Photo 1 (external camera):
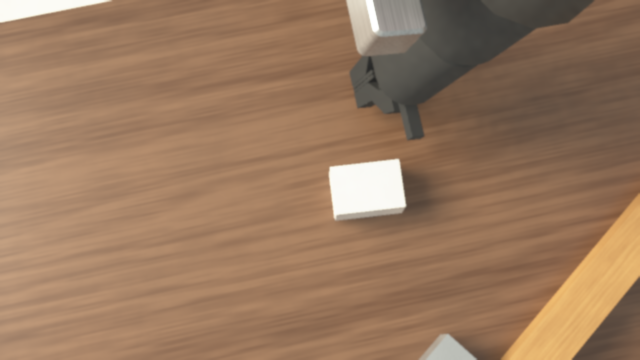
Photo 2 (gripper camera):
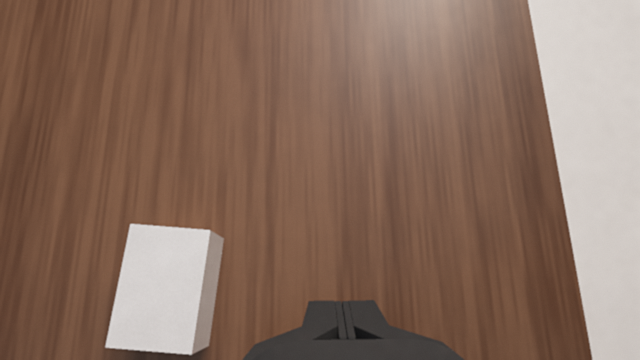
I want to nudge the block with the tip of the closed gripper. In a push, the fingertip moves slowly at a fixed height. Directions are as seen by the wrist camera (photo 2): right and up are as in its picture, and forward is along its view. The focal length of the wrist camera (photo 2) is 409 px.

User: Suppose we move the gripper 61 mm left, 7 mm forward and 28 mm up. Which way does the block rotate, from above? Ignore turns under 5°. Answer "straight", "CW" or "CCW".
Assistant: CCW

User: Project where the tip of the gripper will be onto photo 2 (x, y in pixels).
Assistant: (183, 233)

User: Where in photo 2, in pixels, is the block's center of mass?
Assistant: (171, 287)
